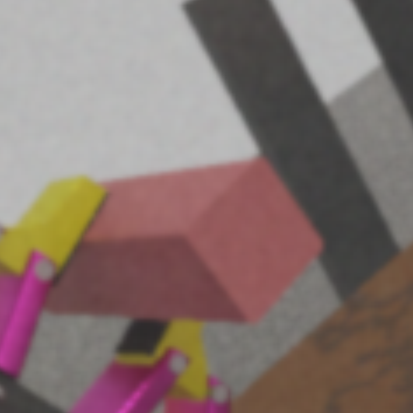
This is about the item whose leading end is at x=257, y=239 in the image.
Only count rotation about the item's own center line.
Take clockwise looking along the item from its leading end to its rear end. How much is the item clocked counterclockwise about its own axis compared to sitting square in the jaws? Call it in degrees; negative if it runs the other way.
-16
